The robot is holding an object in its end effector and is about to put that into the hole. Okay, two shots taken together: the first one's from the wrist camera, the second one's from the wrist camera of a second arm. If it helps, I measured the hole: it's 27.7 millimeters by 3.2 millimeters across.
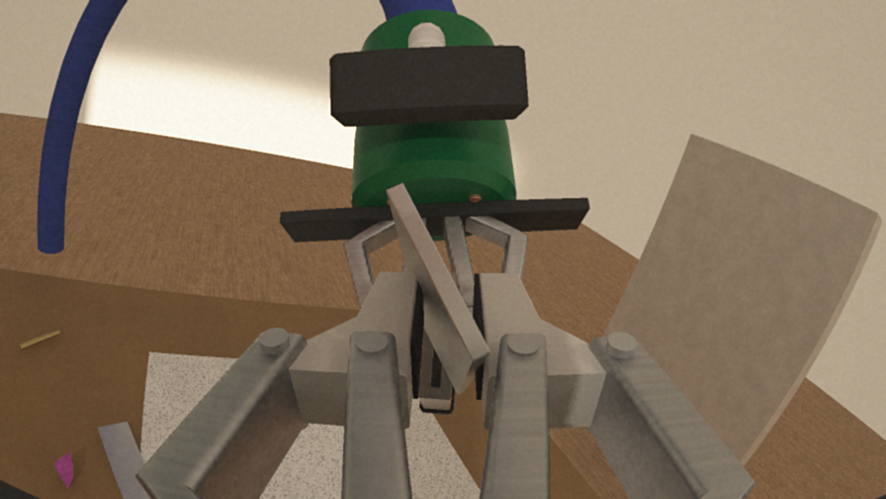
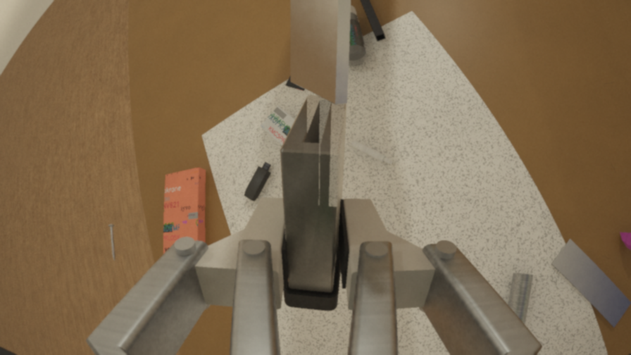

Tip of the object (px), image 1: (442, 355)
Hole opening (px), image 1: (438, 346)
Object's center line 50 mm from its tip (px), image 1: (440, 326)
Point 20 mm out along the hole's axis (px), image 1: (437, 332)
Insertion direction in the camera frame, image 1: [0.00, 0.42, 0.91]
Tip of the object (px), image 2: (314, 91)
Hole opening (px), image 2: (319, 117)
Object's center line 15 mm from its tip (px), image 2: (315, 27)
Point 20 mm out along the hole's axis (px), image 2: (320, 29)
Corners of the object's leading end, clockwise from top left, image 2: (290, 82), (299, 81), (347, 104), (335, 104)
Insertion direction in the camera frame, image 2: [0.00, 0.86, 0.51]
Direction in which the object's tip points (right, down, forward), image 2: [-0.01, 0.89, 0.45]
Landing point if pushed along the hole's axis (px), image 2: (314, 111)
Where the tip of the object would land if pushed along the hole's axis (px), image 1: (442, 358)
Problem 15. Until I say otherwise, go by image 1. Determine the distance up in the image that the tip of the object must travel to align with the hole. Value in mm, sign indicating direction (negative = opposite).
4.2
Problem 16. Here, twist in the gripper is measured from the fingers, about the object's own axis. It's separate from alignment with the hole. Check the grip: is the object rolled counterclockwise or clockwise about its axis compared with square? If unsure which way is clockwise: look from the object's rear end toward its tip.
Counterclockwise
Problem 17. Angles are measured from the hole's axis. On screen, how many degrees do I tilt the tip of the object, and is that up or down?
4°, down
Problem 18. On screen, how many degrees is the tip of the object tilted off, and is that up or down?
4°, up
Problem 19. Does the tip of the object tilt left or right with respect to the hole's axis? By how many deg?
0 degrees
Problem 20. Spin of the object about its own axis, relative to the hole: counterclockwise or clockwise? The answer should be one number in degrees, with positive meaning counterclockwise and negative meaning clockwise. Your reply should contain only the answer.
30
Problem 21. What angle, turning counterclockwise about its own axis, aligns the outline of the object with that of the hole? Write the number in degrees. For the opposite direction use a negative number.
-30
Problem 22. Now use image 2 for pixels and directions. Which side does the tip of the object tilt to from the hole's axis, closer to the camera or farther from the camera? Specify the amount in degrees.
Closer, 4 degrees
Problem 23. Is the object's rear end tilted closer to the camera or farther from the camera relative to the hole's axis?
Farther
